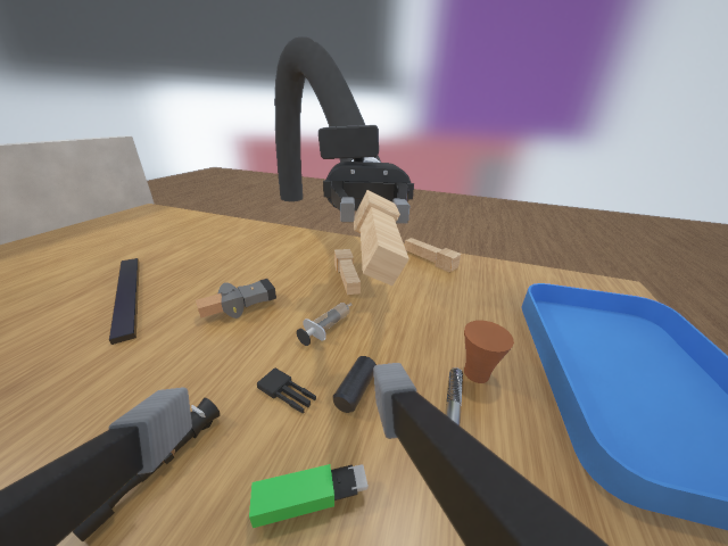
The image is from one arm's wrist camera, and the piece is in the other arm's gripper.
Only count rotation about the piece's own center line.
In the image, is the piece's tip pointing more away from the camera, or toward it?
Toward
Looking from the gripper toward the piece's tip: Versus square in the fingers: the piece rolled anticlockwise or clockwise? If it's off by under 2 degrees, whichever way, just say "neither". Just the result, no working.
Anticlockwise
